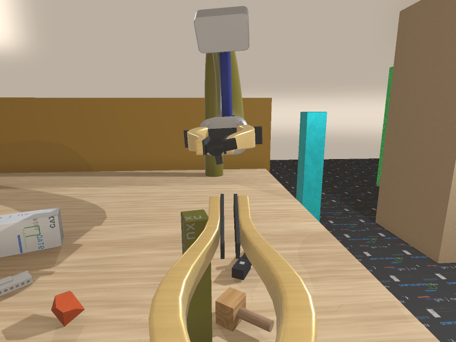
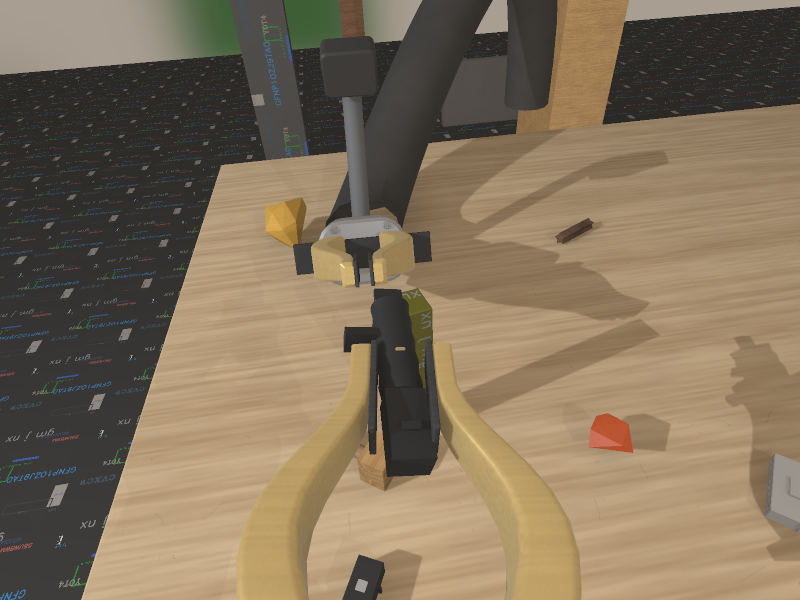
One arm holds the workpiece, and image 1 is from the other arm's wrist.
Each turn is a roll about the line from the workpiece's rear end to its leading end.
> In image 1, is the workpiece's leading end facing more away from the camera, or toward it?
toward
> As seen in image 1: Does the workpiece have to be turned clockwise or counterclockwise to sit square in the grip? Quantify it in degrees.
8.9° clockwise
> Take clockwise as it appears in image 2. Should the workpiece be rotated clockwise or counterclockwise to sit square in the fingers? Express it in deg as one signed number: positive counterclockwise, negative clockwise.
8.9
